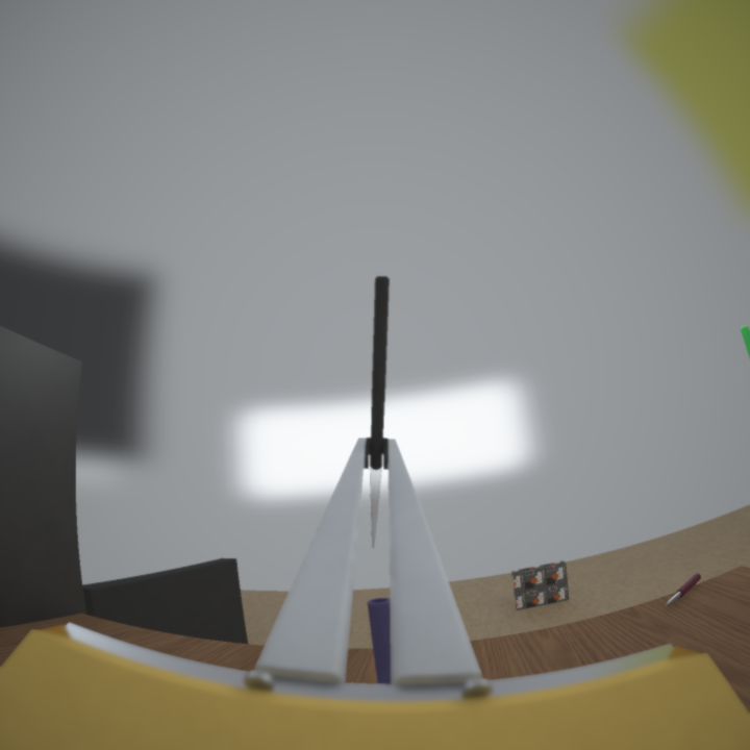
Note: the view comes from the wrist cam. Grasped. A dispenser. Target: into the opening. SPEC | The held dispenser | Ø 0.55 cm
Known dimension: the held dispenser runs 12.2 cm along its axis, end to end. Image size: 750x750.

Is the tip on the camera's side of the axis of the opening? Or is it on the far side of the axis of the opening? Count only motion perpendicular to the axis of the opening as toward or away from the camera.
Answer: Far side
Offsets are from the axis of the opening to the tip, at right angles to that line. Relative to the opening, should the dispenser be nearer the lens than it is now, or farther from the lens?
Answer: Nearer
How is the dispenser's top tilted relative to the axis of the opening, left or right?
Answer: Right
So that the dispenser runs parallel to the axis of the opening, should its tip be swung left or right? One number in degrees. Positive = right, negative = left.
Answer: 7
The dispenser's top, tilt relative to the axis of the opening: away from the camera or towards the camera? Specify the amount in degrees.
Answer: Towards, 31°
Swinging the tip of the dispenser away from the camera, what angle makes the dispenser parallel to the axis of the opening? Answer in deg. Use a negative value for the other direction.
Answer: -31
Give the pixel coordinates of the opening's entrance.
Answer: (379, 600)
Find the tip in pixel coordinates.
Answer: (373, 547)
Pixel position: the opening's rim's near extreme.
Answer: (379, 602)
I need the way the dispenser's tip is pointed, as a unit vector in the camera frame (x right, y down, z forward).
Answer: [-0.03, 0.97, 0.24]
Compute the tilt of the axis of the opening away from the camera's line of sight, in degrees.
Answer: 76°
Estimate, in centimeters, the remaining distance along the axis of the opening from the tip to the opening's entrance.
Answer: 1.95 cm
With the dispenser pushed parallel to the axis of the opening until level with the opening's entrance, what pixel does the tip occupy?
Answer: (377, 586)
